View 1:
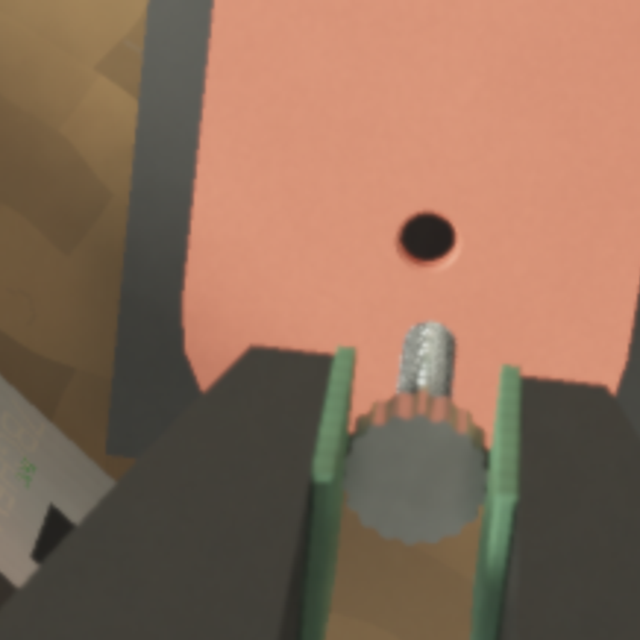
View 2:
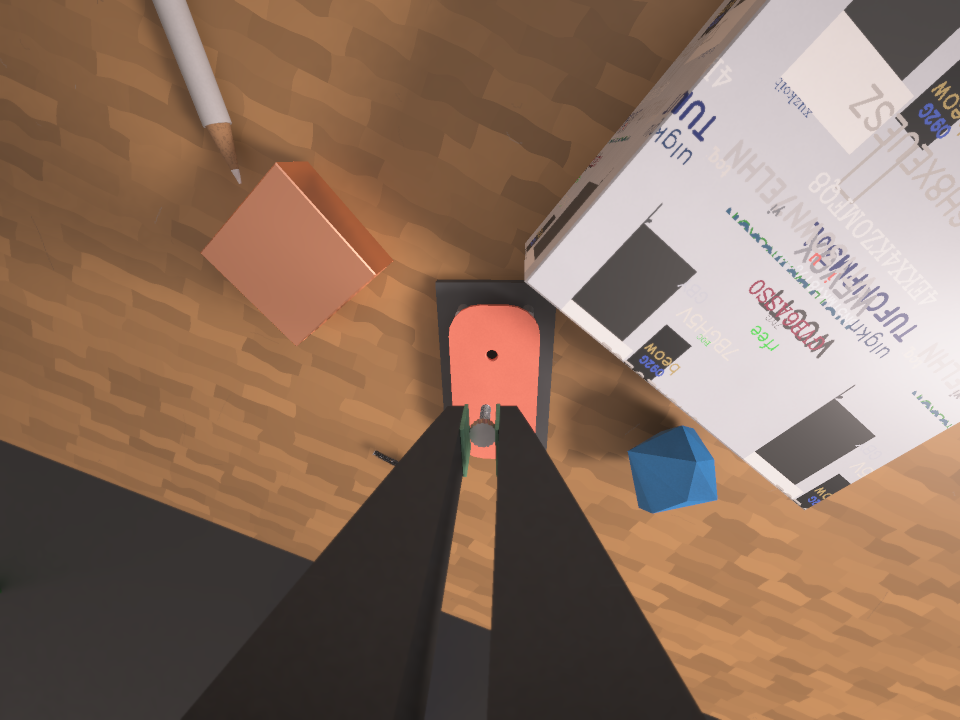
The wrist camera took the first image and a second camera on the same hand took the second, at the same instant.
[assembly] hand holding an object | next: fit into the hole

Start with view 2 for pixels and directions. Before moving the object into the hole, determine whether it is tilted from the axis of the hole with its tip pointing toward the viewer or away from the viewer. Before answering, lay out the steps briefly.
Tip at x=485, y=408
10 mm back along its center line: x=484, y=421
If it were straight, that would be at x=483, y=423
The difference has a component of 2.0 px toward the viewer
At about 2.33 px/mm, that's 2.0 / 2.33 = 0.9 mm
Its tail end leans asin(0.9 / 10) = 5° that way, so its tip points away from the viewer
Answer: away
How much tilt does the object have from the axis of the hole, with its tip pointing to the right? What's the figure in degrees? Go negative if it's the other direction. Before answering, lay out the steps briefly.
Tip at x=485, y=408
10 mm back along its center line: x=484, y=421
If it were straight, that would be at x=483, y=423
The difference has a component of 0.7 px to the right
At about 2.81 px/mm, that's 0.7 / 2.81 = 0.2 mm
Its tail end leans asin(0.2 / 10) = 1° that way, so its tip points to the left
Answer: -1
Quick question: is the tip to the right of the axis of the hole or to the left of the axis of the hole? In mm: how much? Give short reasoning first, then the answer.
Tip at x=485, y=408, hole at x=491, y=355
Gap along the axis ≈ 36.5 mm
Pushed straight in, it lands at x=492, y=365
Its miss has a component of 2.7 px to the right
Scale that way ≈ 2.21 px/mm
Offset = 2.7 / 2.21 = 1.2 mm
Answer: 1.2 mm right
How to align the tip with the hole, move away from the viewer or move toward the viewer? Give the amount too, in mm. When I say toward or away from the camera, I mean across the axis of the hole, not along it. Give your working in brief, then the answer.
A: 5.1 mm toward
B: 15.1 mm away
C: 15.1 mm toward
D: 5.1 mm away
View 2: tip at x=485, y=408, hole at x=491, y=355
View 1: tip at x=429, y=344, hole at x=428, y=241
Let g be the gap along the axis, d the offset away from view 2's camera, and s the offset to the right in view 2
s ≈ 1.2 mm
In view 2 it looks 20.1 mm out along the axis: 0.43 g + 0.9 d - 0.01 s = 20.1
In view 1 it looks 7.4 mm out along the axis: 0.34 g - 0.91 d - 0.26 s = 7.4
Solving: g = 36.2 mm, d = 5.1 mm
Answer: A
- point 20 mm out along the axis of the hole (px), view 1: x=427, y=325
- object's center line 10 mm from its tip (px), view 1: x=422, y=410
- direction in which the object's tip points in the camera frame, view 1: [0.08, -0.37, 0.92]
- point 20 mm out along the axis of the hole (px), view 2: x=488, y=376
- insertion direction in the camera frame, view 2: [0.11, -0.45, 0.89]
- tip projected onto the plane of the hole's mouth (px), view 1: x=431, y=186
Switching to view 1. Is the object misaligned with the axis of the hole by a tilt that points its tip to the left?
no
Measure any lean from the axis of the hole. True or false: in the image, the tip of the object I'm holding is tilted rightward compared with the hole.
True
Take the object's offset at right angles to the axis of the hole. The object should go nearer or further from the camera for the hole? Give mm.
Further, 5.2 mm.
